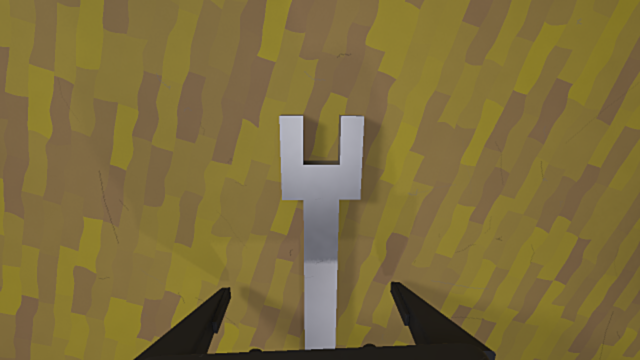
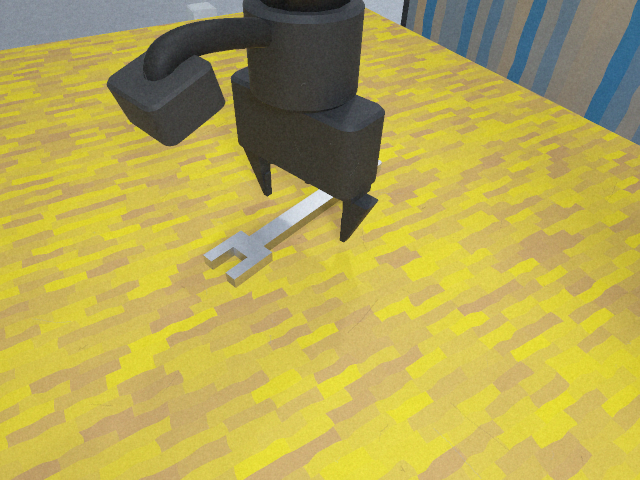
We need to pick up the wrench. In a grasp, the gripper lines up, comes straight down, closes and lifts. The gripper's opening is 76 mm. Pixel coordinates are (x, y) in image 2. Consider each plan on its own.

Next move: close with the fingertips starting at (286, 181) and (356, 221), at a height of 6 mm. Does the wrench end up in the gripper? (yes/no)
yes

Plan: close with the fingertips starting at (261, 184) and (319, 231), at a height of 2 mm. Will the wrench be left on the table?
No

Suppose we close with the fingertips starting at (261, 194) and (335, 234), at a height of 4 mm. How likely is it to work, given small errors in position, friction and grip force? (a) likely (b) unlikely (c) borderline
a
